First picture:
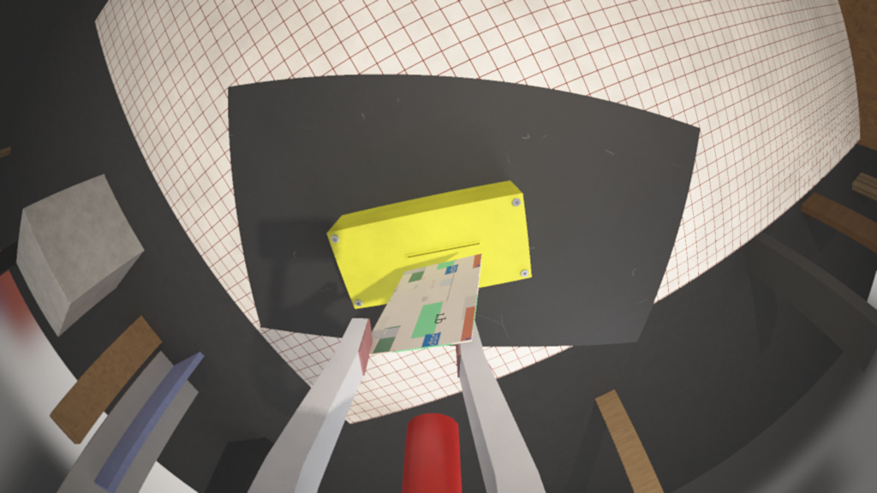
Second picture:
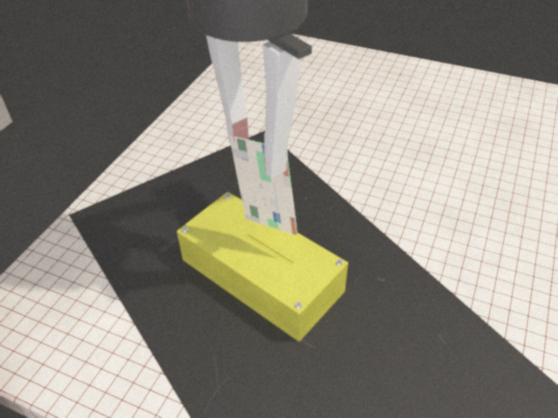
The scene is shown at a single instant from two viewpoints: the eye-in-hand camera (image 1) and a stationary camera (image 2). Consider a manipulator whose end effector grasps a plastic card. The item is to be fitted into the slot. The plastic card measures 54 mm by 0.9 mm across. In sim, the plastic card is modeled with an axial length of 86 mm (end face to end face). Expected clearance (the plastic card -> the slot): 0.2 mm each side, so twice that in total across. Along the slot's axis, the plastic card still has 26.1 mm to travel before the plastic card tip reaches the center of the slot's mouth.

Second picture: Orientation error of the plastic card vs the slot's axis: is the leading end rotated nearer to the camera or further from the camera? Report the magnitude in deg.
Nearer, 8°
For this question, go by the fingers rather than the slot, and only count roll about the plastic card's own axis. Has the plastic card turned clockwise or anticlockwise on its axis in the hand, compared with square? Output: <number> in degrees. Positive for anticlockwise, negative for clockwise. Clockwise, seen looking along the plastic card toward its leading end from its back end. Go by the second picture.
19
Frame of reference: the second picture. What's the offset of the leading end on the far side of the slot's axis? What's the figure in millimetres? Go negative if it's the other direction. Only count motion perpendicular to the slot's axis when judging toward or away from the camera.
2.2
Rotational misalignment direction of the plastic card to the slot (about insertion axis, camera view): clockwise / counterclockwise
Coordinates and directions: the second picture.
counterclockwise
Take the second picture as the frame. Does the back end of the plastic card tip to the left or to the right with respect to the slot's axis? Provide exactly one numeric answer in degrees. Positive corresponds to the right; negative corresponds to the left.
-5
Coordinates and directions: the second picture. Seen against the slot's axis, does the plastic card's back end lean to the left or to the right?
Left
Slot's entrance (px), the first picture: x=443, y=250
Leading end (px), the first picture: x=442, y=263
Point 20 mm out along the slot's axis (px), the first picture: x=443, y=262
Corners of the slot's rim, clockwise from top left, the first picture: x=408, y=256, x=478, y=242, x=478, y=244, x=408, y=257
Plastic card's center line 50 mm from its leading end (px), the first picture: x=427, y=305
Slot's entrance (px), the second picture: x=269, y=248
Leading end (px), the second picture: x=270, y=226
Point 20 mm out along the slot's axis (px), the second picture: x=269, y=233
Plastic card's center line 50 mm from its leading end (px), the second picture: x=263, y=179
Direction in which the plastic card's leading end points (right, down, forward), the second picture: [0.12, 0.79, 0.60]
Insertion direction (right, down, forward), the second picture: [0.02, 0.71, 0.71]
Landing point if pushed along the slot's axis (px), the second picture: x=271, y=246
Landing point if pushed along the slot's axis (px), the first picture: x=442, y=247
